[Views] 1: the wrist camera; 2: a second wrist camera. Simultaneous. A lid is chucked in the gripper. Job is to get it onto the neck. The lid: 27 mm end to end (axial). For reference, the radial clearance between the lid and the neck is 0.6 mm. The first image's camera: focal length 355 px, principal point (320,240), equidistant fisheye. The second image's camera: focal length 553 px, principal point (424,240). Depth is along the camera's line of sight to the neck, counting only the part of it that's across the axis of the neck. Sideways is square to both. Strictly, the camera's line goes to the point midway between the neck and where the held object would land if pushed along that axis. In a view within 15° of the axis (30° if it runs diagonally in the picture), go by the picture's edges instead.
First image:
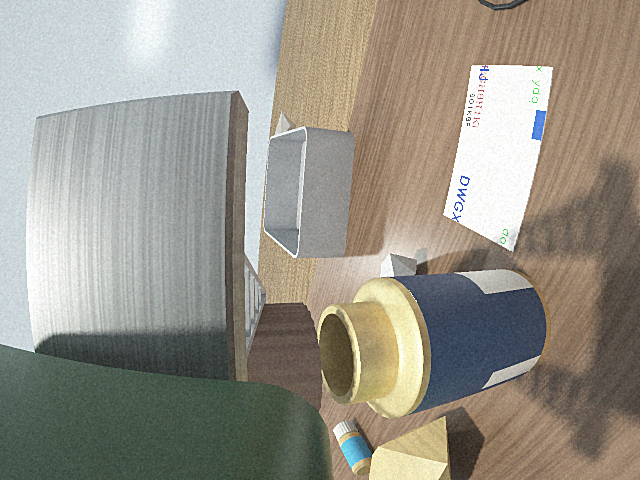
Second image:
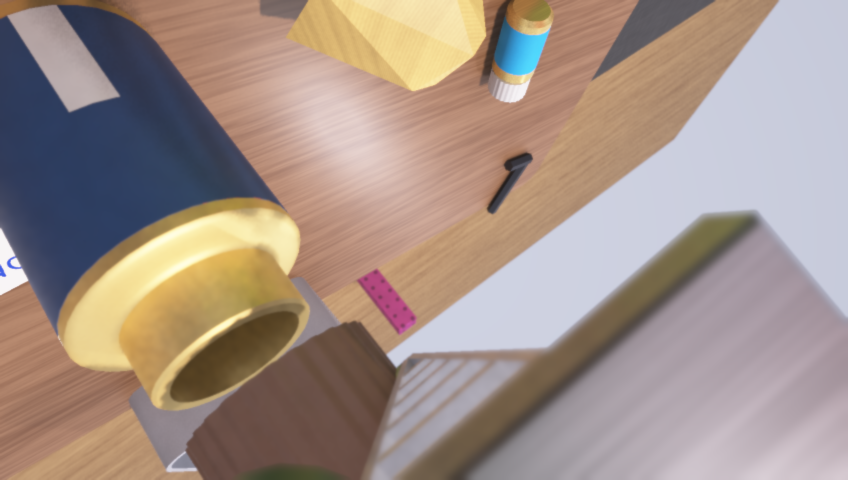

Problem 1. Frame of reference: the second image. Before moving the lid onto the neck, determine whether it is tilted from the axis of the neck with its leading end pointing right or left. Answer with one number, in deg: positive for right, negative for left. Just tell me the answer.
-1.5
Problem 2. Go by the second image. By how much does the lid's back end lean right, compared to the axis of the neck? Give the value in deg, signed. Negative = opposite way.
+1.5
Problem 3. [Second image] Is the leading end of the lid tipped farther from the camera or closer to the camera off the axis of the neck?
Closer
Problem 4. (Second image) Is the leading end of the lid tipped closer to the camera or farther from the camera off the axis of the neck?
Closer
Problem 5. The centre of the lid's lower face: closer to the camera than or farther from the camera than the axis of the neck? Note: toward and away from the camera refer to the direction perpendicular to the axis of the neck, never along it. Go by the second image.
Farther
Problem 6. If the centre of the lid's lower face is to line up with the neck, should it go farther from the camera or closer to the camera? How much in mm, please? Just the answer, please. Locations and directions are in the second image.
2.2 mm closer
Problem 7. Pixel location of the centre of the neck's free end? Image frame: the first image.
(334,355)
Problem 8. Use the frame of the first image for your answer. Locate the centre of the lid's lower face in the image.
(304,362)
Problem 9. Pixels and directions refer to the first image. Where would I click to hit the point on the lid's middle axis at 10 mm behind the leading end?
(275,364)
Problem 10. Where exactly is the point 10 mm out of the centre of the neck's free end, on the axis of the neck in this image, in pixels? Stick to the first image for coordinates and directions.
(306,358)
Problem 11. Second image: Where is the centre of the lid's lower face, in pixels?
(281,386)
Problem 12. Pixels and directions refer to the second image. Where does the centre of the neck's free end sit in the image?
(238,357)
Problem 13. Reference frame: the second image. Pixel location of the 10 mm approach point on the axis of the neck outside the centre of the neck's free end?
(264,395)
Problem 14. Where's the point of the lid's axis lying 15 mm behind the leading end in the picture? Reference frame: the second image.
(323,445)
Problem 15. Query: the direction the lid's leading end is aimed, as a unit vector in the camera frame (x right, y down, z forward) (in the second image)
[-0.63, -0.73, 0.25]
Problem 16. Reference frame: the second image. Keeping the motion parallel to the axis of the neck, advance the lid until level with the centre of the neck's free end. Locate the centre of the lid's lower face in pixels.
(256,349)
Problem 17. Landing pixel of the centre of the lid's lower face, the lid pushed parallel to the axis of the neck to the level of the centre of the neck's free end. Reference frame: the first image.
(330,359)
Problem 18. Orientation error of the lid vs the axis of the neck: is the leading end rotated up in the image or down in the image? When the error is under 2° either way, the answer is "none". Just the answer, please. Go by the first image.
none
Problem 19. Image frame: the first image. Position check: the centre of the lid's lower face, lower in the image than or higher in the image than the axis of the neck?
Lower
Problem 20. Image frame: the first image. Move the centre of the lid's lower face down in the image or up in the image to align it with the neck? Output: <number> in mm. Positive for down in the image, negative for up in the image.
-1.3
